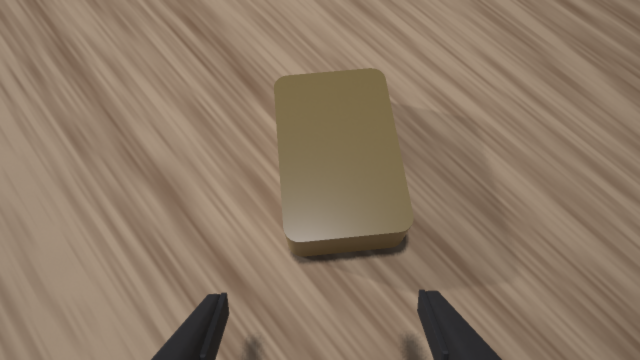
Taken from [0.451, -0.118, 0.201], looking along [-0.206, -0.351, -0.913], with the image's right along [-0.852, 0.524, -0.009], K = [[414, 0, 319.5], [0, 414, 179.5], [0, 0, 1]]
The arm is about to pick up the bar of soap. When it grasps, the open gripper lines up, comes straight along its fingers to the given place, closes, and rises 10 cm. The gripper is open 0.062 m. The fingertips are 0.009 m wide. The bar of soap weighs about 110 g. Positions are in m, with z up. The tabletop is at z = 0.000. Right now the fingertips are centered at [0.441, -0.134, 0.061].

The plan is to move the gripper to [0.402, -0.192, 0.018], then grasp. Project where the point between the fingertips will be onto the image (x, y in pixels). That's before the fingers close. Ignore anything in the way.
[328, 166]

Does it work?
No.
